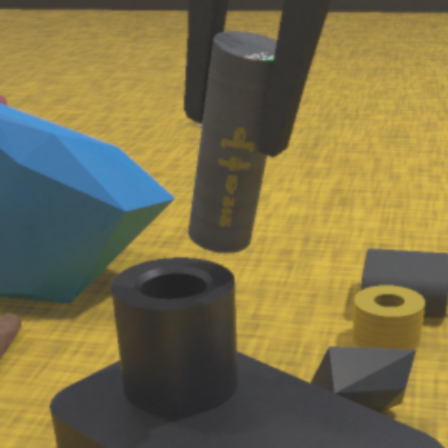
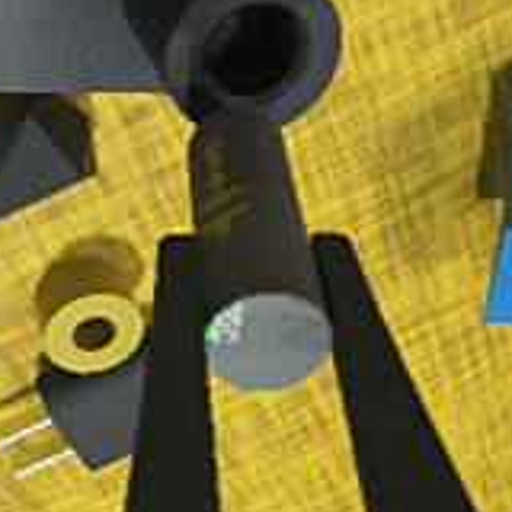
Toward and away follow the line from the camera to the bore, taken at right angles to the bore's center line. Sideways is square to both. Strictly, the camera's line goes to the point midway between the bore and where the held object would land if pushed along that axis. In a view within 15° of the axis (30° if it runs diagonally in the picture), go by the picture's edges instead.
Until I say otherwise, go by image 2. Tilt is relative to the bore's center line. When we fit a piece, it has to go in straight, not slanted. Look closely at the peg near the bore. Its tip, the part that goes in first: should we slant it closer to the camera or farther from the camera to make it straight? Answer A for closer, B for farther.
A

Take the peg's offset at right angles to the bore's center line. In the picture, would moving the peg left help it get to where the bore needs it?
No

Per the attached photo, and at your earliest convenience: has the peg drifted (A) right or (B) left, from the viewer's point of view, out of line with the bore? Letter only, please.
B

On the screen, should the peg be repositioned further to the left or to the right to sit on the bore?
It should be repositioned further to the right.

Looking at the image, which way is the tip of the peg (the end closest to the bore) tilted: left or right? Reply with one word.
right

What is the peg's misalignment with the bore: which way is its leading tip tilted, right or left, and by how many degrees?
Right, 11 degrees

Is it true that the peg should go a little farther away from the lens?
No

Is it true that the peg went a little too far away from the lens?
Yes

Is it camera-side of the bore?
No.
